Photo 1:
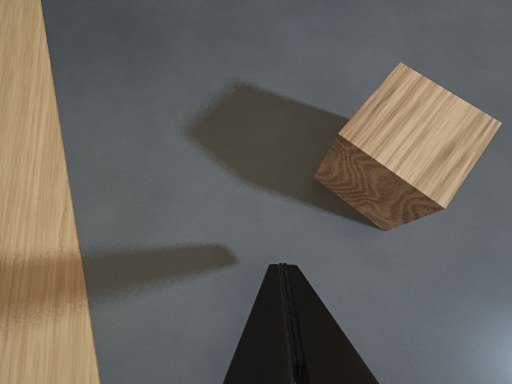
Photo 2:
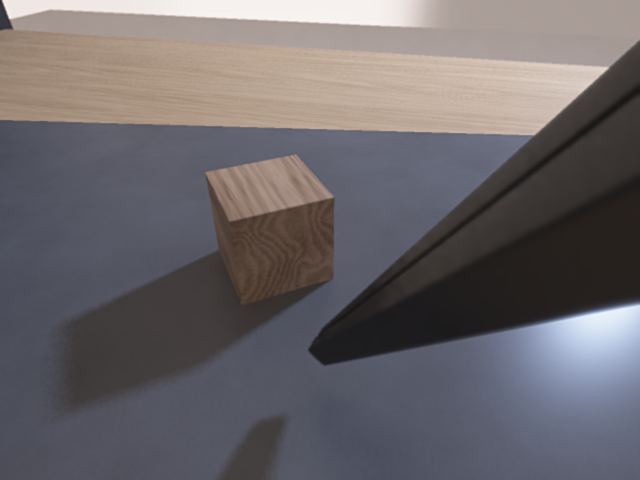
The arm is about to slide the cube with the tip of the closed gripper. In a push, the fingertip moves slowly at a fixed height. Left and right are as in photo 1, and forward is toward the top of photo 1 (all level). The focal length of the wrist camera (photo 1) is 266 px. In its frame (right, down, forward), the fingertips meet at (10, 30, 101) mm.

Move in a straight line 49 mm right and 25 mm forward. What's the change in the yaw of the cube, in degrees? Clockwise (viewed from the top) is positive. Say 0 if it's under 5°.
-17

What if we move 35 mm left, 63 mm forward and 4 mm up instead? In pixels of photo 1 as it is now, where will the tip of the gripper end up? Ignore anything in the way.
(198, 121)
